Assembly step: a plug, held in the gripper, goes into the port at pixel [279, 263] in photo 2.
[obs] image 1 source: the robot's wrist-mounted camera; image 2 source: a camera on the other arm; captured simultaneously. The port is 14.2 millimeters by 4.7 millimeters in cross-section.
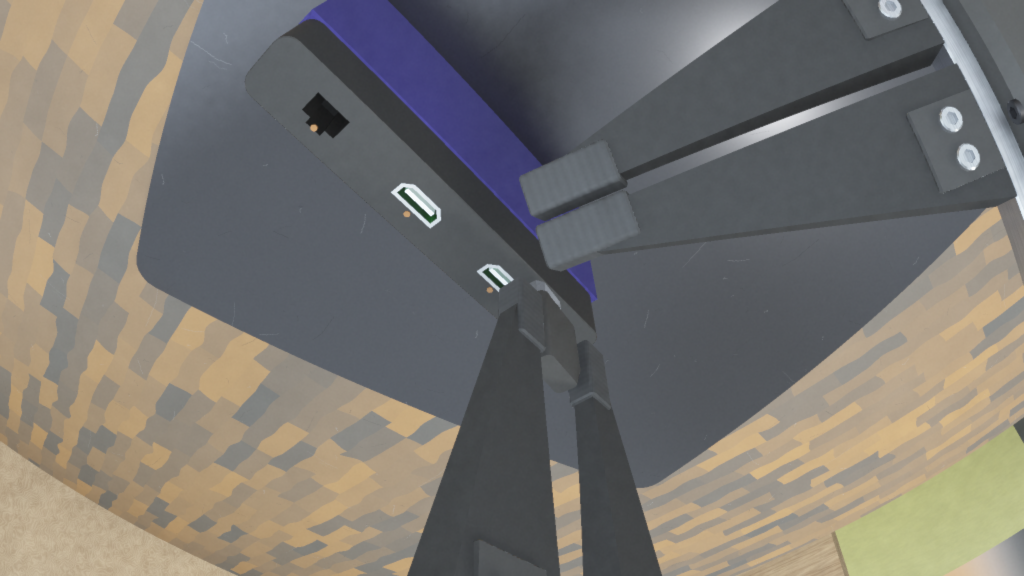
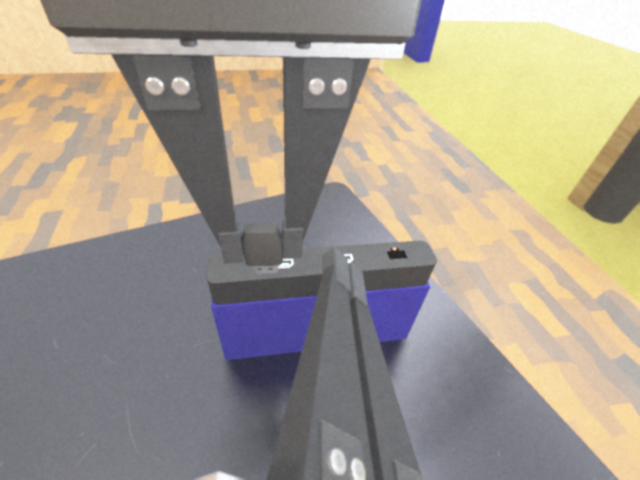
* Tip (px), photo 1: (545, 294)
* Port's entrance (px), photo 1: (501, 281)
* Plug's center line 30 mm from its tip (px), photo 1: (553, 367)
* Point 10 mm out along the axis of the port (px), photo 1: (501, 301)
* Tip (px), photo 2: (265, 270)
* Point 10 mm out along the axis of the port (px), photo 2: (279, 252)
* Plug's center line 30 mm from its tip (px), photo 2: (261, 232)
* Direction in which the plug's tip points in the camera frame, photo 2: [-0.02, 0.72, 0.70]
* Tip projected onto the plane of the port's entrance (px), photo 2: (266, 278)
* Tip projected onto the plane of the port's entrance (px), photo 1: (544, 281)

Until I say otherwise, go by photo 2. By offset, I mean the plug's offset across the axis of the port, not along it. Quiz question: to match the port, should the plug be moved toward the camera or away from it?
Away from it

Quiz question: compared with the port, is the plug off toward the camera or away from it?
Toward it

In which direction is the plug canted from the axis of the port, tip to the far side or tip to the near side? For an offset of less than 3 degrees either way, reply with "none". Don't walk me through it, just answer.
none

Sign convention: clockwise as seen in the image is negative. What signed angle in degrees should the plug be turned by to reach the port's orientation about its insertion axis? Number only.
7

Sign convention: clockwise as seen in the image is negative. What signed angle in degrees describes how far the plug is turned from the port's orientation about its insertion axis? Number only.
-7
